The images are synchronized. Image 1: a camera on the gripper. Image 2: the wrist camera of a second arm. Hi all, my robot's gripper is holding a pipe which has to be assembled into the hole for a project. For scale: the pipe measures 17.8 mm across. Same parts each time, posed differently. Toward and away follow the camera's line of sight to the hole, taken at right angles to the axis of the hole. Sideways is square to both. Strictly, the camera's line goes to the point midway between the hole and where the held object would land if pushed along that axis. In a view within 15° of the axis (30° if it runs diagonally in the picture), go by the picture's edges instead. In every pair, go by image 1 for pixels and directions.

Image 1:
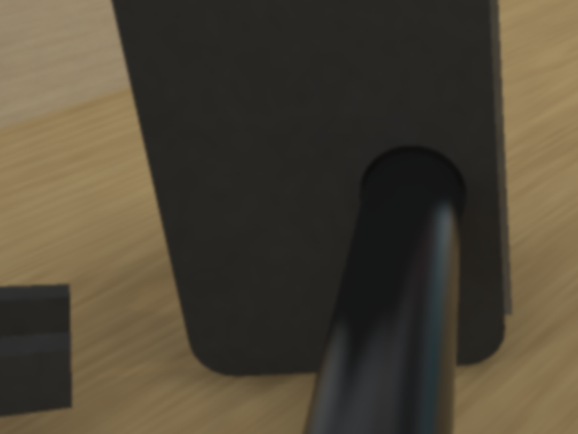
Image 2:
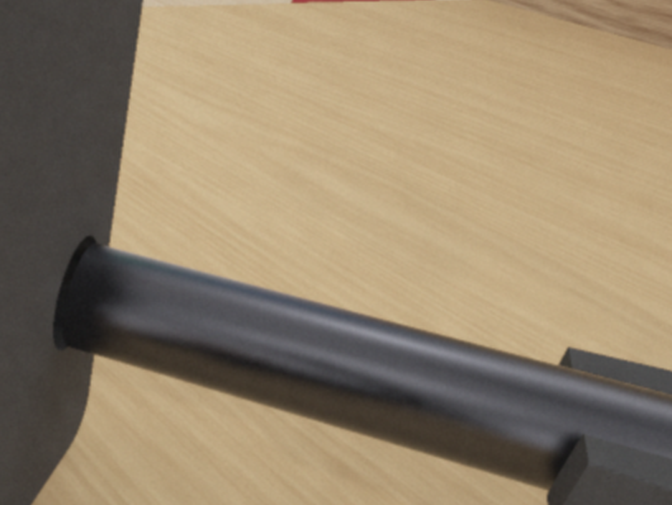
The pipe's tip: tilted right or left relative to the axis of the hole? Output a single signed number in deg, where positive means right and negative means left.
0
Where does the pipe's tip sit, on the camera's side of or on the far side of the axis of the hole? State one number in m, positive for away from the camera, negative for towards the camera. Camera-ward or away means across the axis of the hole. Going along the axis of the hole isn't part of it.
0.0000
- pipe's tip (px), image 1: [412, 197]
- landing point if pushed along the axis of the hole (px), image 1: [413, 194]
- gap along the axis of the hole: 0.0012 m

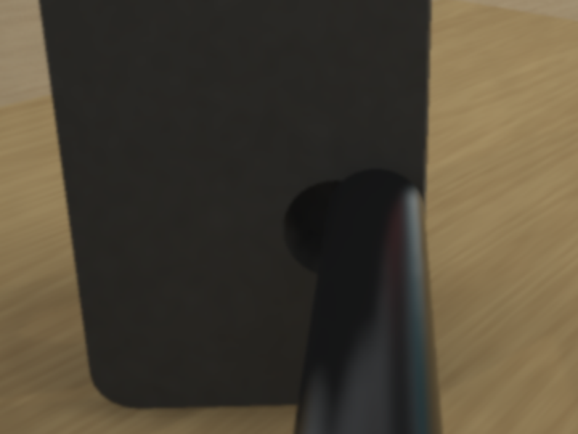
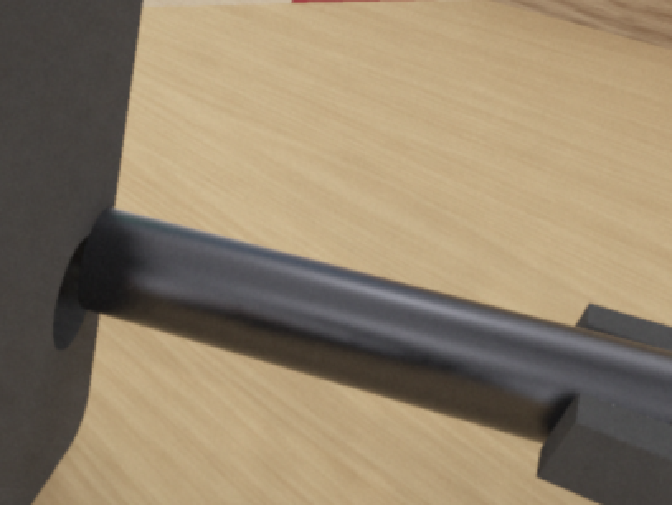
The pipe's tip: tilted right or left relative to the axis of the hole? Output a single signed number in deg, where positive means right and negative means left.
1
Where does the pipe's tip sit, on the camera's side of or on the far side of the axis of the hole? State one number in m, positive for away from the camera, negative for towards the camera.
-0.0039
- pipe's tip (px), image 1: [376, 213]
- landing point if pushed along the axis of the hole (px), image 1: [376, 212]
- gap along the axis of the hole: 0.0007 m

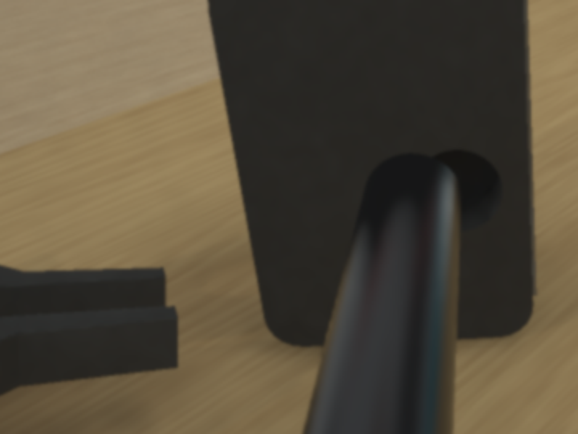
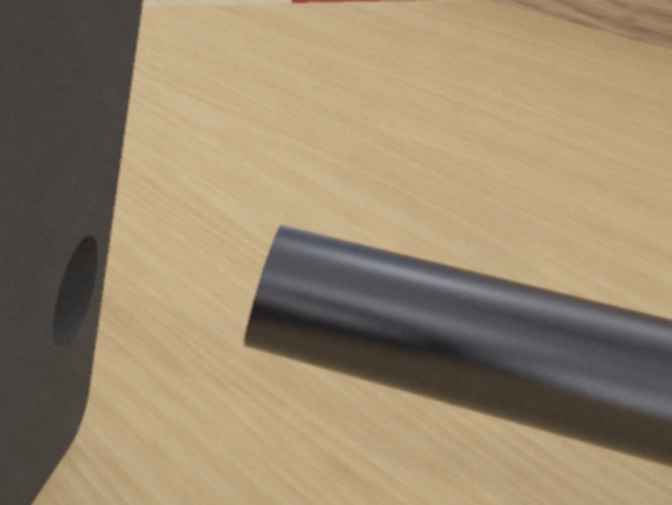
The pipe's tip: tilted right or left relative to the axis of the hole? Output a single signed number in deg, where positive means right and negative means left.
0
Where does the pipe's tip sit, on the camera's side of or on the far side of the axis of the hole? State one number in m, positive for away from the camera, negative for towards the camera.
-0.0122
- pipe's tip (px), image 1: [412, 197]
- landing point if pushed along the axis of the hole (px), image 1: [421, 136]
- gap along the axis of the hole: 0.0300 m

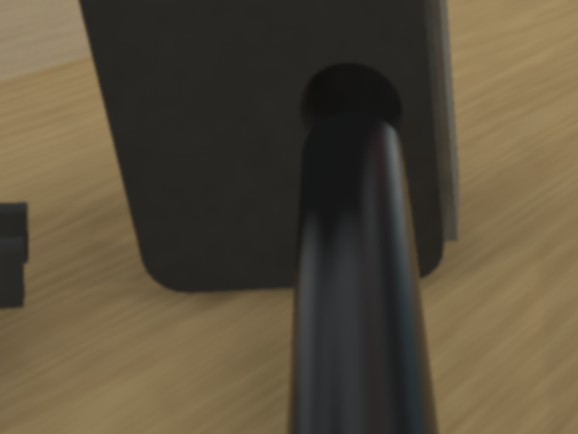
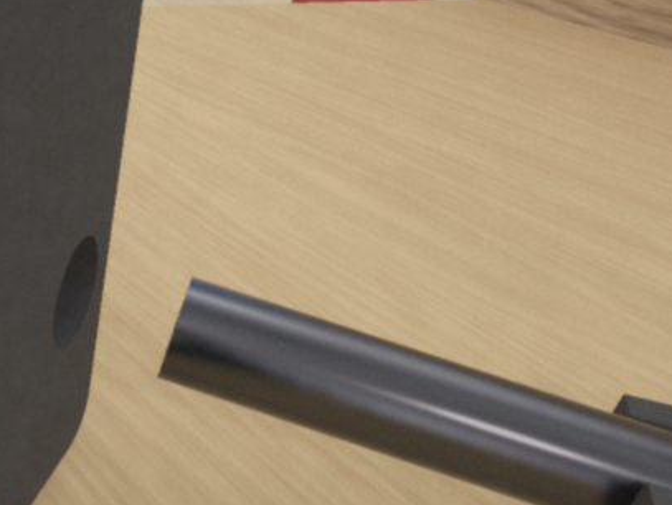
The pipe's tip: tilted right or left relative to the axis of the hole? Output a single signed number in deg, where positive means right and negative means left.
-9
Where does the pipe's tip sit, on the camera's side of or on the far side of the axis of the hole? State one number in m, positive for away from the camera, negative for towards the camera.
0.0013
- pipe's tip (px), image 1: [352, 156]
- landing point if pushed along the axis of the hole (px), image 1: [363, 122]
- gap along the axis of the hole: 0.0170 m

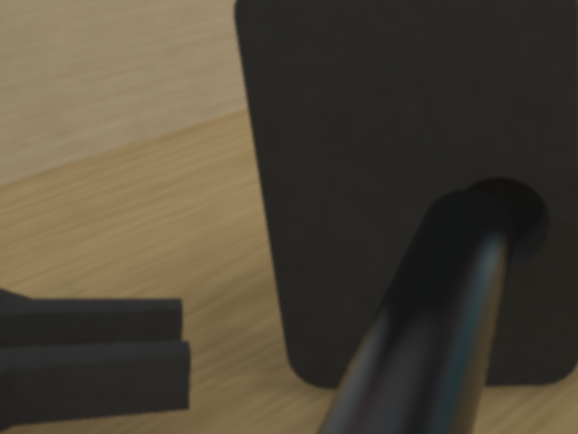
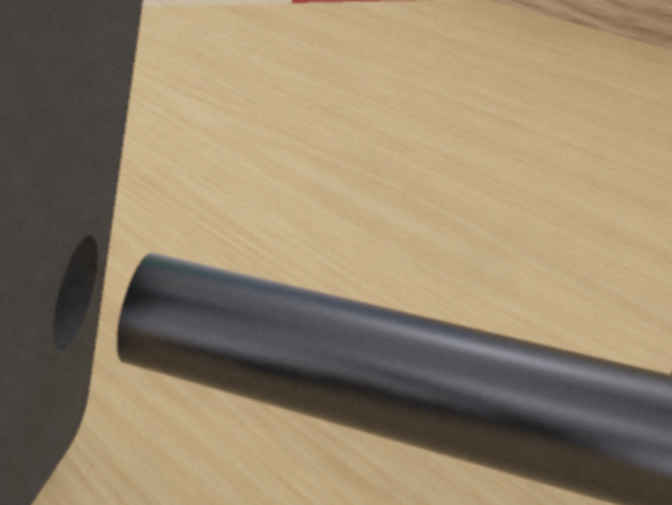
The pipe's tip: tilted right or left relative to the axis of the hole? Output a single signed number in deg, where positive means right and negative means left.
5
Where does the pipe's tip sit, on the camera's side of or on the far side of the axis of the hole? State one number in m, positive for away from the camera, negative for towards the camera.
-0.0029
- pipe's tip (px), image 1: [468, 234]
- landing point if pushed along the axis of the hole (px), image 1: [472, 207]
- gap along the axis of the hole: 0.0124 m

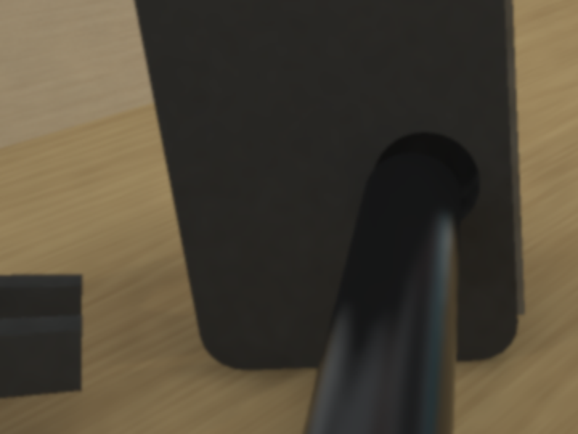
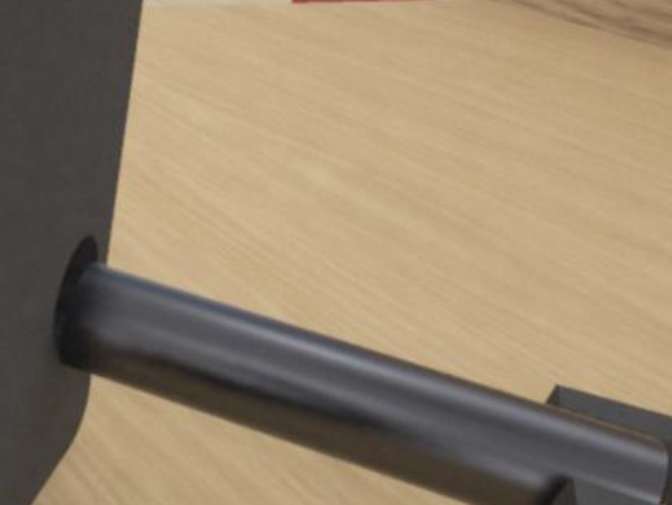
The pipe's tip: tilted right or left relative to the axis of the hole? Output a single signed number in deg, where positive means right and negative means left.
-1
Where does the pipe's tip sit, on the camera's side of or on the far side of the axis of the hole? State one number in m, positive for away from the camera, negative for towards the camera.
0.0026
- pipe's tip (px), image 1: [412, 197]
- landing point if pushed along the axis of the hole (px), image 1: [413, 193]
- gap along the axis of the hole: 0.0019 m
